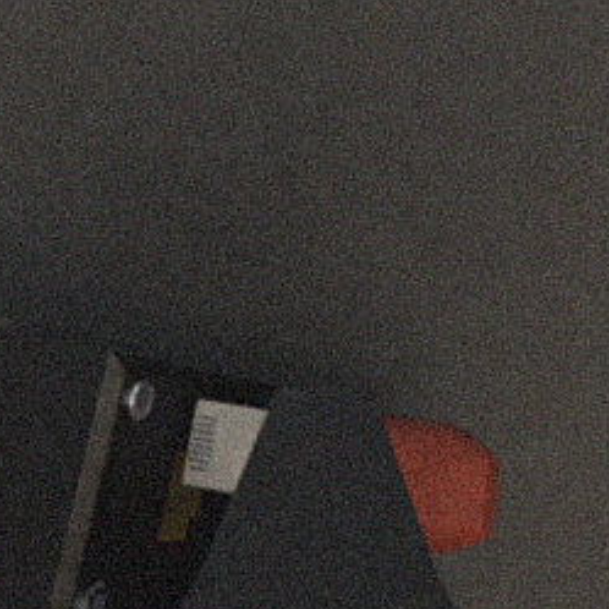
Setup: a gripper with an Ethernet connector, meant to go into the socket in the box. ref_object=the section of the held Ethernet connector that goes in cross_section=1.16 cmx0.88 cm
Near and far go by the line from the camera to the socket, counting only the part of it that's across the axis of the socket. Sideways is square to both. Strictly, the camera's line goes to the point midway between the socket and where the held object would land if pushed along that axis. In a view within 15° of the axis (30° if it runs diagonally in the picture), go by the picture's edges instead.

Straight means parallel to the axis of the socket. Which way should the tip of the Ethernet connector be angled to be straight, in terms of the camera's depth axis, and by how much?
Away from the camera, 7.2°
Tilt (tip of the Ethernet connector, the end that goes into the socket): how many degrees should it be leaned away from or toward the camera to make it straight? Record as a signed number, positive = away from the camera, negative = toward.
7.2°
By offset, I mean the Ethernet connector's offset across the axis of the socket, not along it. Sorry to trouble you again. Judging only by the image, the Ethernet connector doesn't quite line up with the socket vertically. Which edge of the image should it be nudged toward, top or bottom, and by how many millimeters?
Bottom, 7.7 mm
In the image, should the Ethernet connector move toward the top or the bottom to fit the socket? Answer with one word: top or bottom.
bottom
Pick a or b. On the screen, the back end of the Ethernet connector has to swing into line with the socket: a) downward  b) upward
a
